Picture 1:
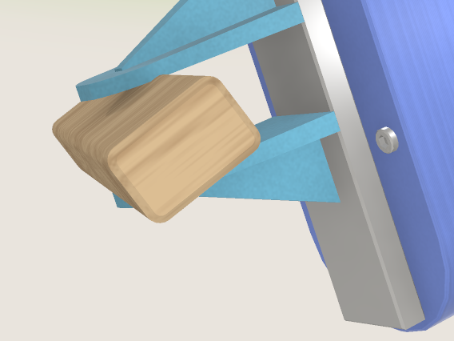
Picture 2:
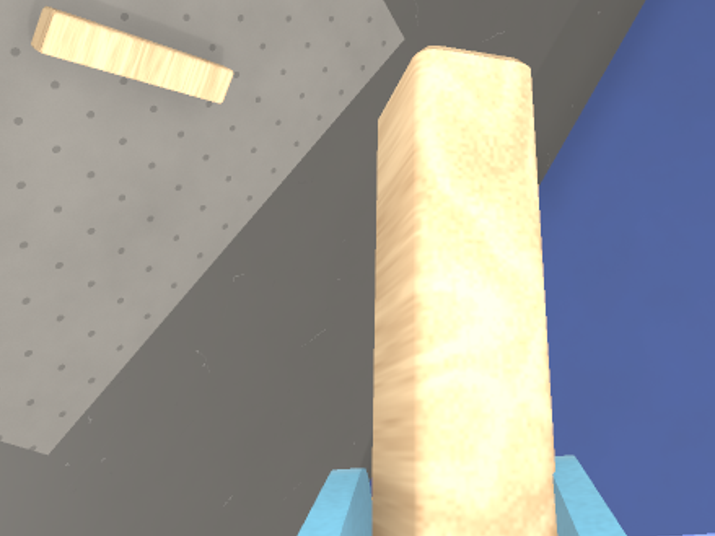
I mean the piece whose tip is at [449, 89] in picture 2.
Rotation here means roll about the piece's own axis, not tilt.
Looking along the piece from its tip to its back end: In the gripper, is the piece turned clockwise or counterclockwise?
counterclockwise
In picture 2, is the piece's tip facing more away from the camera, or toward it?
away
